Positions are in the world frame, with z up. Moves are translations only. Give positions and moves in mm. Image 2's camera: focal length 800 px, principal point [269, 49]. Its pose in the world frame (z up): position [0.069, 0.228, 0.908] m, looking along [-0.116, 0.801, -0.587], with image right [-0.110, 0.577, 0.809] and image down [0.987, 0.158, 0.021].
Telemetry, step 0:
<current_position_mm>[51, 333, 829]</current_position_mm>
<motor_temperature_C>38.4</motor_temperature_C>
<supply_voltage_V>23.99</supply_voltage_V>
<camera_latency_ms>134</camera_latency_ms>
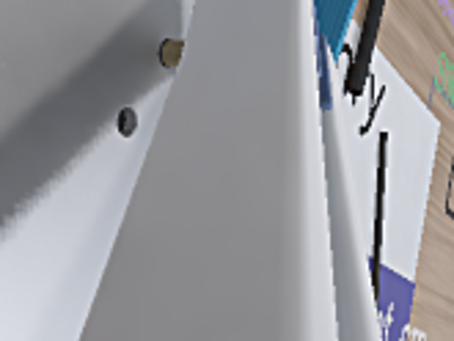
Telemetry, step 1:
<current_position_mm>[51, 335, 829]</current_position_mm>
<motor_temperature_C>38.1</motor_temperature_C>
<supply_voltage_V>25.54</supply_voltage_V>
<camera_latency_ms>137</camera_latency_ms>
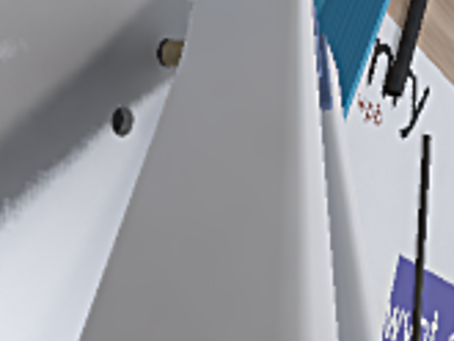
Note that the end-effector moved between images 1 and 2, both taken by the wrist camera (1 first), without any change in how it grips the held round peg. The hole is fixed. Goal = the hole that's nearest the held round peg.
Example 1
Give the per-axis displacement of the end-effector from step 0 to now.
[0, 2, 0]
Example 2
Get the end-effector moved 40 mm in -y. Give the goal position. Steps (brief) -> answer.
Now at [51, 335, 829]
Move by [0, -40, 0]
x: 51 + 0 = 51
y: 335 - 40 = 295
z: 829 + 0 = 829
Answer: [51, 295, 829]
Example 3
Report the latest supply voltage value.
25.54 V
